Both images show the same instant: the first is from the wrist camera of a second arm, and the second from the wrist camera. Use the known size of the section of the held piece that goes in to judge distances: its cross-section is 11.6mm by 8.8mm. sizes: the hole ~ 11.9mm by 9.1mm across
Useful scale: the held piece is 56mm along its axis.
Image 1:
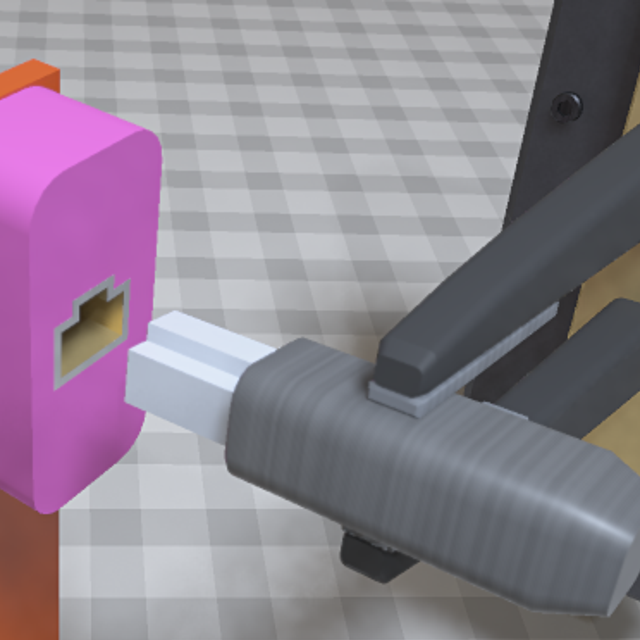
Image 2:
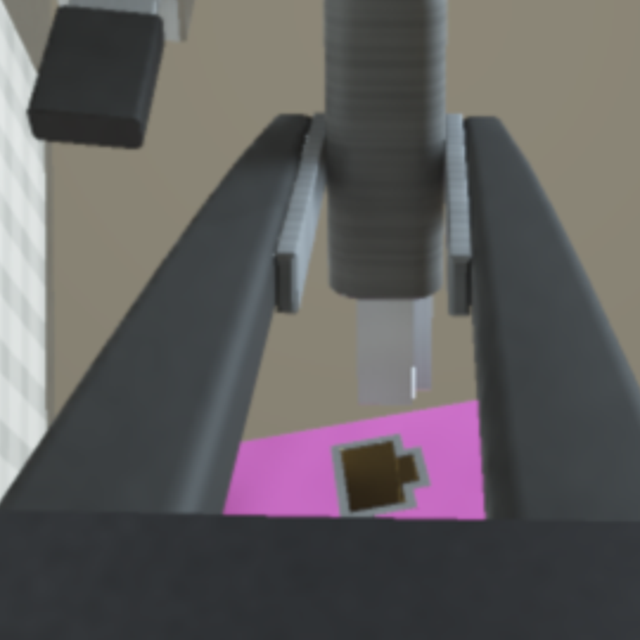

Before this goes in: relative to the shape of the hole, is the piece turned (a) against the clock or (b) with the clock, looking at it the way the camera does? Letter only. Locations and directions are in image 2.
b

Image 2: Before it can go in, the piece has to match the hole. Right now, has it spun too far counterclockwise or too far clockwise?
clockwise

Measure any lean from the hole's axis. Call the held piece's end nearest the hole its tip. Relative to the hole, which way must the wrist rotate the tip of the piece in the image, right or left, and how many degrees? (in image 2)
Right, 6 degrees

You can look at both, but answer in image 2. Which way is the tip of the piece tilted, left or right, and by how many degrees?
Left, 6 degrees

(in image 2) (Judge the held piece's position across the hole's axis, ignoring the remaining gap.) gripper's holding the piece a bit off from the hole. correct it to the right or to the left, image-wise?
to the left

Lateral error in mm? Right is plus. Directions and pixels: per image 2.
3 mm

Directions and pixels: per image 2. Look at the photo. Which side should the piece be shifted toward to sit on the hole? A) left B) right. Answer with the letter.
A

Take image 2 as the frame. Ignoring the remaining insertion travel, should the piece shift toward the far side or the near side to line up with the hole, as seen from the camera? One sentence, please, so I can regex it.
It should shift toward the near side.

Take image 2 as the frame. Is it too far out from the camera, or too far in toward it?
Too far out from the camera, 3 mm.

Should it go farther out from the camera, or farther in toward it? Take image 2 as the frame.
Farther in toward the camera, 3 mm.
